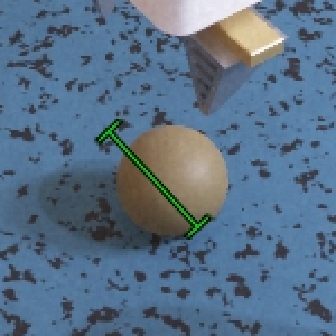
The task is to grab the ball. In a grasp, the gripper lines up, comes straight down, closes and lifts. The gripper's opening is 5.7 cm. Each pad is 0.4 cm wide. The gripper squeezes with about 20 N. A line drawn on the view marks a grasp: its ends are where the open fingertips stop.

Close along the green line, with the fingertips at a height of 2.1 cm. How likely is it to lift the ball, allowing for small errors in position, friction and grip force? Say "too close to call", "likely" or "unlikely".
likely
